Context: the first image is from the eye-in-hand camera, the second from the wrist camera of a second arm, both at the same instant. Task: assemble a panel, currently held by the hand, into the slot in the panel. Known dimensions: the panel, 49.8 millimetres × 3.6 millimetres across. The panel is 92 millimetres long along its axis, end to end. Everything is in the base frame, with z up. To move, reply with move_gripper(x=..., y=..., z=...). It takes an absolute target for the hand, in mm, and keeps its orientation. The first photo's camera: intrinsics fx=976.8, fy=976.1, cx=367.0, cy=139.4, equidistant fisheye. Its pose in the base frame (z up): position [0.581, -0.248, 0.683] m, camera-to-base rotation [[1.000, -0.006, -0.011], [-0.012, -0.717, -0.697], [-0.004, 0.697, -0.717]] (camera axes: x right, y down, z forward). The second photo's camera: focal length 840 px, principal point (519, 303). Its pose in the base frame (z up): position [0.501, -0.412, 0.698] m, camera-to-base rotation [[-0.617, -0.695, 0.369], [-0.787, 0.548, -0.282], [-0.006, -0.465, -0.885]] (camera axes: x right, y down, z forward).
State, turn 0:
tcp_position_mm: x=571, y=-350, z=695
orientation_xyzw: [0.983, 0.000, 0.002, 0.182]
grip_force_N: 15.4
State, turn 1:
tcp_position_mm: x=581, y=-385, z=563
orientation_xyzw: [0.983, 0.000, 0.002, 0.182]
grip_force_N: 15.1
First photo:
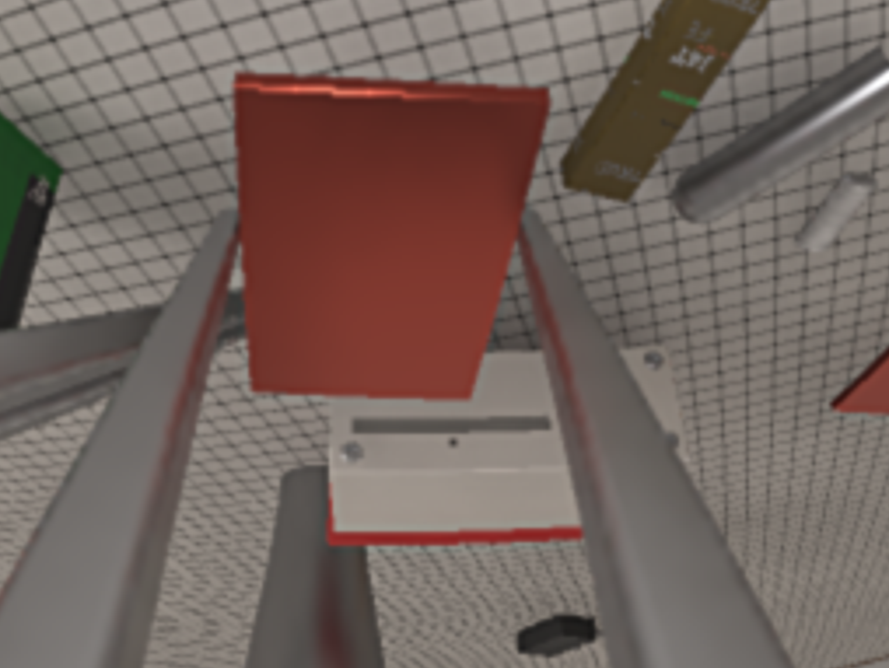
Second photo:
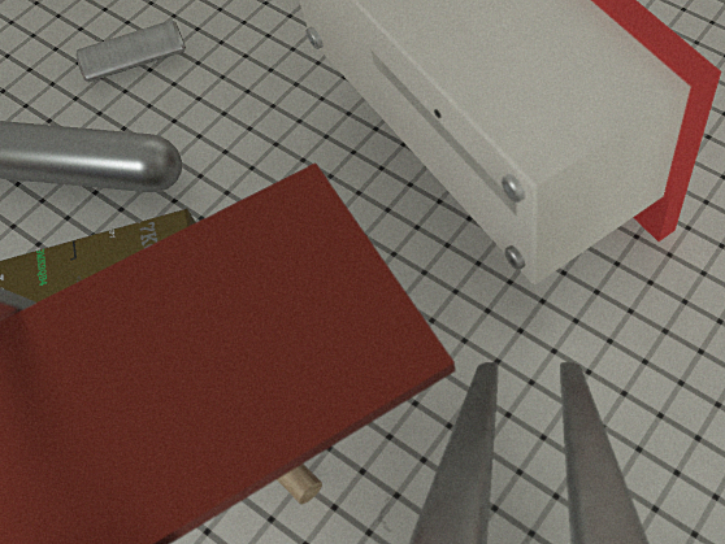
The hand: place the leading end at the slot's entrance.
move_gripper(x=604, y=-413, z=557)
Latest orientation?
[0.983, 0.000, 0.002, 0.182]
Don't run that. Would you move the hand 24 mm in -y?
move_gripper(x=581, y=-409, z=563)
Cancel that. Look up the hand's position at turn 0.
x=571, y=-350, z=695
